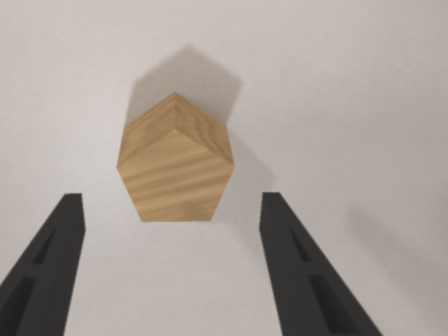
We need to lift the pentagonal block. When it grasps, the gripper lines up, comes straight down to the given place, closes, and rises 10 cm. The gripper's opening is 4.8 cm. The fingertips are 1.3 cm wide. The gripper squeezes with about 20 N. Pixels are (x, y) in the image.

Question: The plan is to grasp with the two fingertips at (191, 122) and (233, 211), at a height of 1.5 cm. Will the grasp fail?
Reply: Yes.
